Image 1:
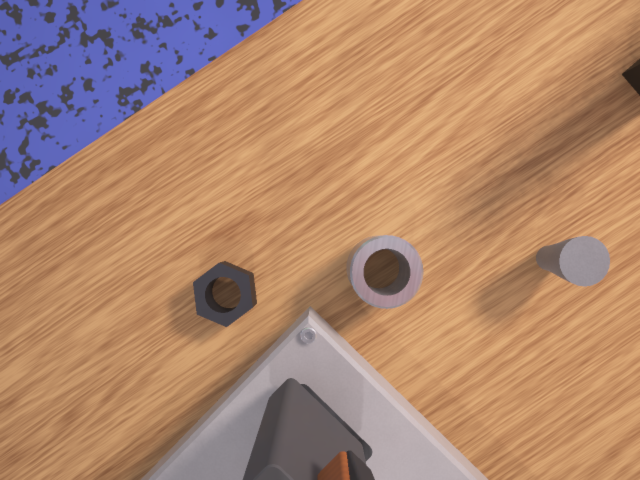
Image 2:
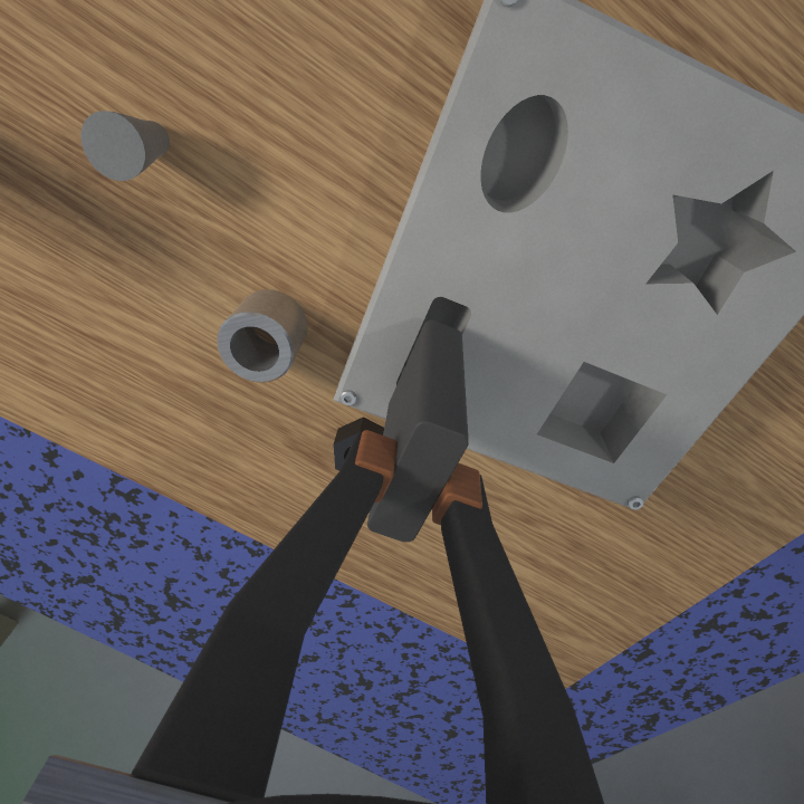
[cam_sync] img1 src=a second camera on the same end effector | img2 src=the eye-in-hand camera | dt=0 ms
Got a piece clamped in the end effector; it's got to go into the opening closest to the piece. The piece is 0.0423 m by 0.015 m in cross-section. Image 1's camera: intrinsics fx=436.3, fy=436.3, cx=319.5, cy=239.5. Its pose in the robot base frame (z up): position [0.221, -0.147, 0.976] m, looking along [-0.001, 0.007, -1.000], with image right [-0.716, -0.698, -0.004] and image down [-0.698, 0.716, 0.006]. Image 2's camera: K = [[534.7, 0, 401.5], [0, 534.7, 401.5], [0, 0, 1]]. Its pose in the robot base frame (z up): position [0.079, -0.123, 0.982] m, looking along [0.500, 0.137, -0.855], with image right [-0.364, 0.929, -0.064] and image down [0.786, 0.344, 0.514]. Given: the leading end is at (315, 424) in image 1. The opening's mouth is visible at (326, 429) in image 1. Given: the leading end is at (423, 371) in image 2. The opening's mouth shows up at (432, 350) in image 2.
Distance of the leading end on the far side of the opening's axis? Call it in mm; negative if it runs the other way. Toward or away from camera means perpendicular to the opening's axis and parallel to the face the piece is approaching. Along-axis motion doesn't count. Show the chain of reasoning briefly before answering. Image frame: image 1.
Image 1: leading end at (315, 424), opening at (326, 429)
Image 2: leading end at (423, 371), opening at (432, 350)
Let g be the gap along the axis, d the offset away from image 1's camera, and s the offset to the right in image 1
s ≈ -4.4 mm
In image 1 it looks -2.0 mm out along the axis: 0.4 g + 0.91 d + 0.02 s = -2.0
In image 2 it looks 8.3 mm out along the axis: 0.43 g - 0.35 d - 0.83 s = 8.3
Solving: g = 6.7 mm, d = -5.0 mm
Answer: -5.0
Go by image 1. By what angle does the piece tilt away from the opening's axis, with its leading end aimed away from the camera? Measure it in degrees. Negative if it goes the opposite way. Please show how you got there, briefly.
Leading end at (315, 424)
30 mm back along its center line: (314, 461)
If it were straight, that would be at (314, 462)
The difference has a component of 0.5 px nearer to the camera
At about 2.96 px/mm, that's 0.5 / 2.96 = 0.2 mm
Its back end leans asin(0.2 / 30) = 0° that way
Answer: 0
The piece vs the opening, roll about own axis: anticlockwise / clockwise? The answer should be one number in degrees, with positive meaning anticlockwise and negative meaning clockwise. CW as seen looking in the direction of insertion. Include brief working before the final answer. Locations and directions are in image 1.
Across its leading end, its midline runs from (278, 388) to (352, 459)
Matched to the opening, that would run from (278, 388) to (352, 459)
So it's rolled about 0°
Answer: 0
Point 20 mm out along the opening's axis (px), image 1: (326, 453)
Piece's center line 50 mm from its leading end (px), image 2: (417, 447)
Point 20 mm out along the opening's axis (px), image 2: (431, 374)
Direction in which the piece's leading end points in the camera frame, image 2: [0.07, -0.51, 0.86]
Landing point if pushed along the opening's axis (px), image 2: (424, 363)
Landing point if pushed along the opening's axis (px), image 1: (315, 417)
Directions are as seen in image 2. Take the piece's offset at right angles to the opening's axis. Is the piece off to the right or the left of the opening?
It's off to the left.
